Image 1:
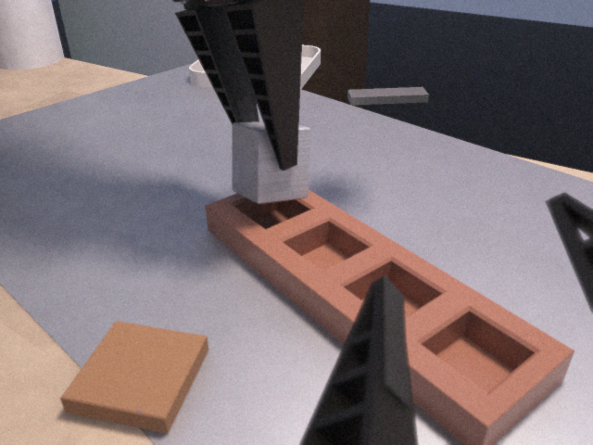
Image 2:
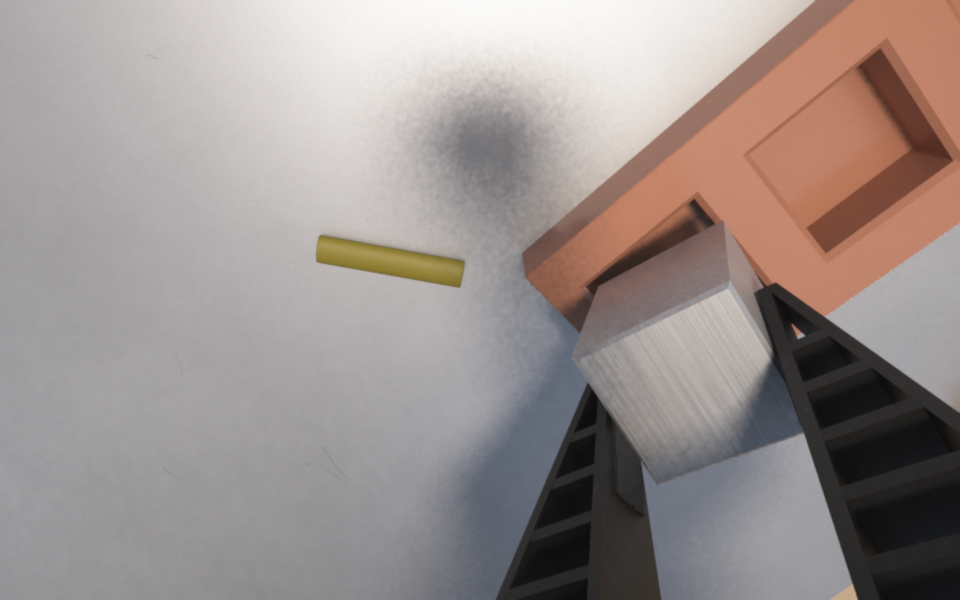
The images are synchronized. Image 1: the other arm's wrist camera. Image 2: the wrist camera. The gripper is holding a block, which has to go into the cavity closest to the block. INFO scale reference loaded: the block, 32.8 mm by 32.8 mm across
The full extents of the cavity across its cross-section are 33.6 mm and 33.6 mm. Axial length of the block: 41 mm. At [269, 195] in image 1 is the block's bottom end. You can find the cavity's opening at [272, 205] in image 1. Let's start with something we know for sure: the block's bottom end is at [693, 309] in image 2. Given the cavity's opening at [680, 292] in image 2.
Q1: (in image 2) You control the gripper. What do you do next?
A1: Swing the block's tail end 16 deg to the right, pivoting on its leading end. Turn it 7 deg anticlockwise, as seen from its tail end. Shift the block 1 mm to the left and 1 mm toward the top of the picture. Then push it straight in.
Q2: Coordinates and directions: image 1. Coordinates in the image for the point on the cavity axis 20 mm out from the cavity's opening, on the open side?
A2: [270, 176]
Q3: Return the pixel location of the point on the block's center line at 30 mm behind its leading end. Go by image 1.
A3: [270, 144]
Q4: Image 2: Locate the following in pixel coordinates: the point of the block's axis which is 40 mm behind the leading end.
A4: [690, 391]
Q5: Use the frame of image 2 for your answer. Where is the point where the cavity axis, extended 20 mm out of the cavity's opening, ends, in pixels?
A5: [703, 327]
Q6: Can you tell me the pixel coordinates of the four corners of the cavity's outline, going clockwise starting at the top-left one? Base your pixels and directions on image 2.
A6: [586, 289], [696, 200], [774, 295], [666, 373]
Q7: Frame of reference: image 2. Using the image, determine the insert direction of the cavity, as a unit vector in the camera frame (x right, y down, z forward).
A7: [0.01, -0.42, 0.91]
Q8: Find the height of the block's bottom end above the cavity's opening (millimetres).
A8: 8 mm
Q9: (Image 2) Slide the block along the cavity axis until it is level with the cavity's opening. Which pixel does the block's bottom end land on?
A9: [684, 296]
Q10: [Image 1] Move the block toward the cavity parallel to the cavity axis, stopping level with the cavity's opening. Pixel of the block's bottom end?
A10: [269, 206]
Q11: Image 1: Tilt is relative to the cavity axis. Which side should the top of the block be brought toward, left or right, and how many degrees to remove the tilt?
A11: Left, 3°
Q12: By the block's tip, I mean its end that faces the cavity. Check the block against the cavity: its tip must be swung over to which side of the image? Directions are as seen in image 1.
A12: Right
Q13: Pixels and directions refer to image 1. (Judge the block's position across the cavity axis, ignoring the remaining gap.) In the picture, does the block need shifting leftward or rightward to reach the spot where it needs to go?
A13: It needs shifting rightward.
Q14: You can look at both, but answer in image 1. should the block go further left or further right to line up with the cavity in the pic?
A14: further right
